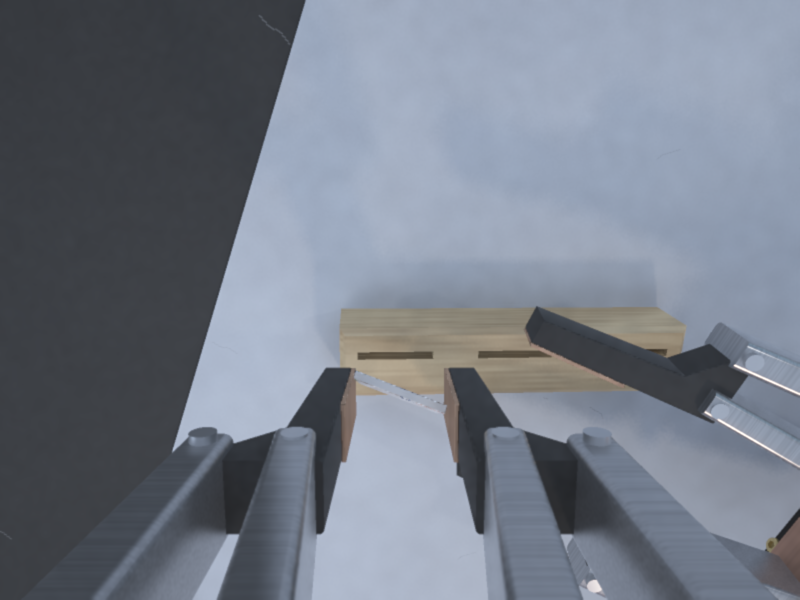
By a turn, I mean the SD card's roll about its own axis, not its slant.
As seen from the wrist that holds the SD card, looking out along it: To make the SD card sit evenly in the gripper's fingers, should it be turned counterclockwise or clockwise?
counterclockwise
